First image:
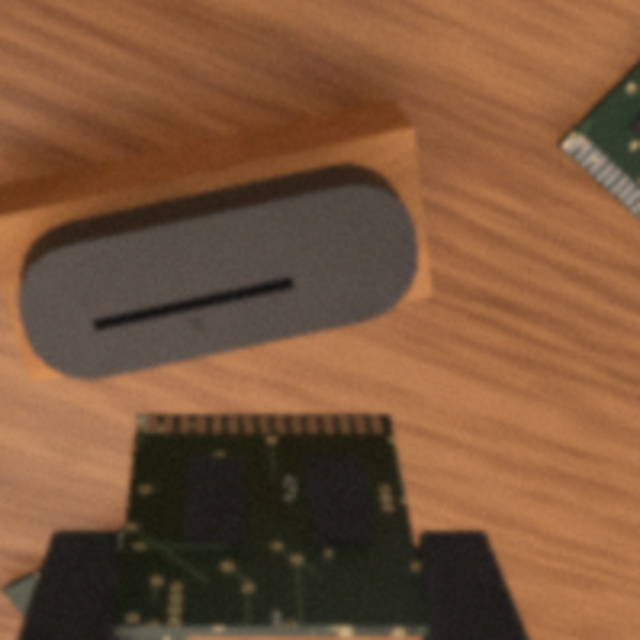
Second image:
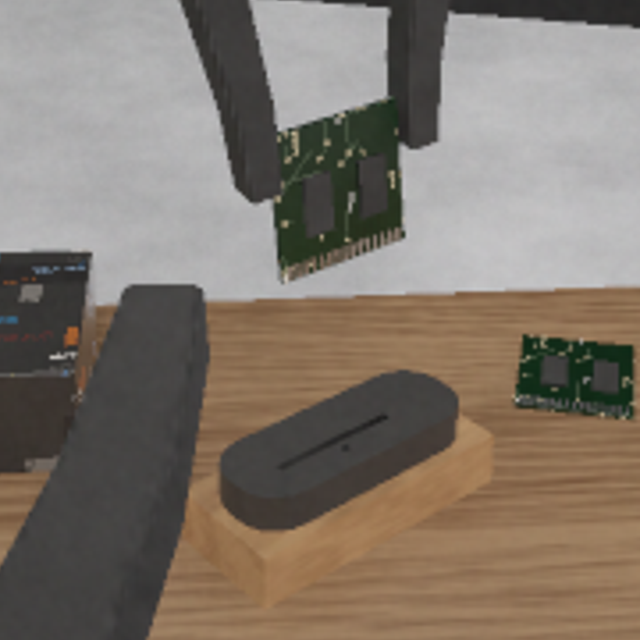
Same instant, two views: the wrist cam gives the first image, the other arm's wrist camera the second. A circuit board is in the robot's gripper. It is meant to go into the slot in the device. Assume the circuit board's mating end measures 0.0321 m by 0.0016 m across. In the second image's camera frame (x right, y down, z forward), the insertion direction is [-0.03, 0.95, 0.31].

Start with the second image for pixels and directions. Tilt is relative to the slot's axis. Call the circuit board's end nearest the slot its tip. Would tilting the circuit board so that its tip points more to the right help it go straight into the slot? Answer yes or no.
no
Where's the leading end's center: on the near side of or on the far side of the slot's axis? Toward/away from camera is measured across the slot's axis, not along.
far side
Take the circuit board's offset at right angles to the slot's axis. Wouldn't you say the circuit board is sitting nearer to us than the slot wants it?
No
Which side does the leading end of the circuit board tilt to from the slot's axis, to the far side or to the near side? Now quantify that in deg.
4° to the far side
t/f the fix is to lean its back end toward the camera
false
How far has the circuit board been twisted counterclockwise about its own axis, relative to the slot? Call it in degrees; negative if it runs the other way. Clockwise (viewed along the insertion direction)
-10
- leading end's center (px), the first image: (263, 418)
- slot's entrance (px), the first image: (193, 304)
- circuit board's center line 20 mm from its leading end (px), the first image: (267, 523)
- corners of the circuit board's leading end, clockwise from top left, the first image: (136, 413), (390, 413), (389, 423), (137, 423)
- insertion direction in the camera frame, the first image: [-0.11, -0.50, 0.86]
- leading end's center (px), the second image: (343, 260)
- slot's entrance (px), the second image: (334, 441)
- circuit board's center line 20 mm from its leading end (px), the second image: (337, 182)
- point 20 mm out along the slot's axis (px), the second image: (335, 365)
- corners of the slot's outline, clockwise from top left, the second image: (275, 466), (383, 413), (389, 417), (281, 470)
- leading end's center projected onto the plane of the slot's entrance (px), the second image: (340, 420)
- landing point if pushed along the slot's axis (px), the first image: (227, 265)
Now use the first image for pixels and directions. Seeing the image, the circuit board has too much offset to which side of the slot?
The right
